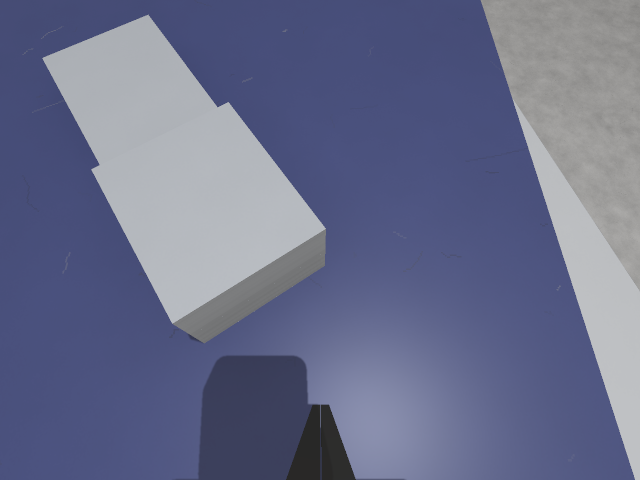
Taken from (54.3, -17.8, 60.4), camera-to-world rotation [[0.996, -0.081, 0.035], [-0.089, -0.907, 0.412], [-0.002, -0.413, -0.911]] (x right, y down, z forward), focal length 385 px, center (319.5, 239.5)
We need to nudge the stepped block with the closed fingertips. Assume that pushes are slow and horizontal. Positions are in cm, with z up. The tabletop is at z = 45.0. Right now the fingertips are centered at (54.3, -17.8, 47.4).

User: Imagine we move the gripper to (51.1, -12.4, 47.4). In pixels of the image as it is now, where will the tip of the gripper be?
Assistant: (218, 258)

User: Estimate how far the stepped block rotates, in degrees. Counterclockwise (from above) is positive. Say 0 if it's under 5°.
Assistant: 0

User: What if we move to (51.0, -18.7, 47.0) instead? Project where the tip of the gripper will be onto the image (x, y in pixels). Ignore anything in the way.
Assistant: (215, 459)

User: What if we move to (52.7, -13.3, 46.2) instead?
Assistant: (268, 290)
